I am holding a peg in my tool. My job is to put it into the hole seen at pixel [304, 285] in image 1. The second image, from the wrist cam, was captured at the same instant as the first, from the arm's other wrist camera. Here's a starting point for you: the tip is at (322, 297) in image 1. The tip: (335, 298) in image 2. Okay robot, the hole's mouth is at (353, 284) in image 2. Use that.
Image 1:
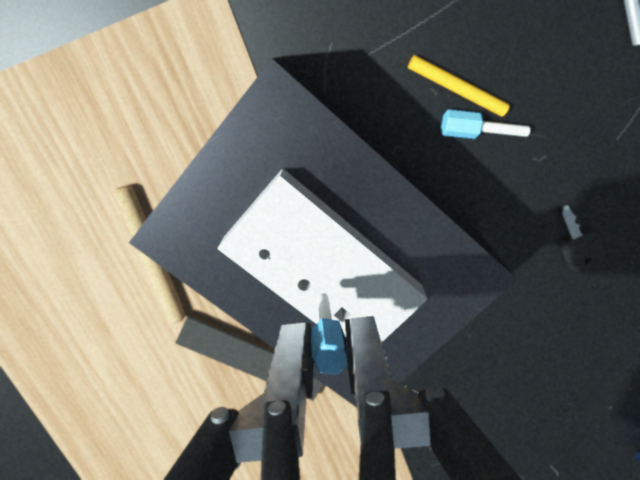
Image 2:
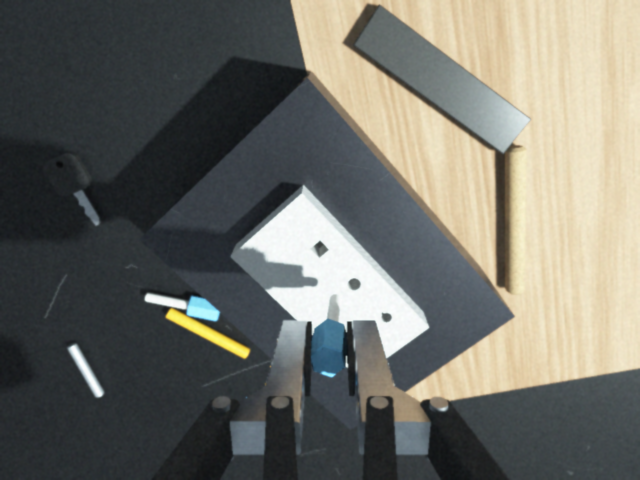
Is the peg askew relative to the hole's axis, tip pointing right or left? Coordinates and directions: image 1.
Left
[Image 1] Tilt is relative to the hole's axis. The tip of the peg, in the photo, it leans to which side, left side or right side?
left
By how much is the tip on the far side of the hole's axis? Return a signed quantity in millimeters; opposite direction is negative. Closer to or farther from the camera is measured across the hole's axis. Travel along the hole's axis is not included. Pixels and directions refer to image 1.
-1.4
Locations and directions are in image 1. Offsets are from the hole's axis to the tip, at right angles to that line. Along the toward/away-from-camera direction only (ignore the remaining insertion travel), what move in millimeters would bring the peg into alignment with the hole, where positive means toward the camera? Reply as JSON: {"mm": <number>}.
{"mm": -1.4}
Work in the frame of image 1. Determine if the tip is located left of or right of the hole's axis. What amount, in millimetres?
Right, 7.8 mm
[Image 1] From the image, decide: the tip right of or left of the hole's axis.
Right
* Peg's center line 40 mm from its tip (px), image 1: (330, 356)
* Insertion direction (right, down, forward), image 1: [0.01, -0.37, 0.93]
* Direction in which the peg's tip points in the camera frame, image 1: [-0.06, -0.36, 0.93]
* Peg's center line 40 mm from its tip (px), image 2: (327, 357)
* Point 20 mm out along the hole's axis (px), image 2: (356, 308)
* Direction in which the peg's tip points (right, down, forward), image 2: [0.09, -0.36, 0.93]
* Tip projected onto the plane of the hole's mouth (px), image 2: (335, 284)
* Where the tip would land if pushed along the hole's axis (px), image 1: (323, 283)
